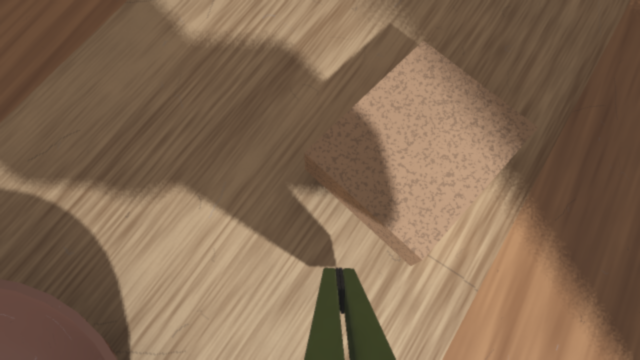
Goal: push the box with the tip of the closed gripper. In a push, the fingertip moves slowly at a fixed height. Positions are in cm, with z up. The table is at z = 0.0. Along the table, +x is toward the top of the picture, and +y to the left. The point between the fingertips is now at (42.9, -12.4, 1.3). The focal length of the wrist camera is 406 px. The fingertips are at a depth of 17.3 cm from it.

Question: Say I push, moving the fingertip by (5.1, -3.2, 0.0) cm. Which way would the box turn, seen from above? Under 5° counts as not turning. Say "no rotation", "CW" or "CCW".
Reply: no rotation
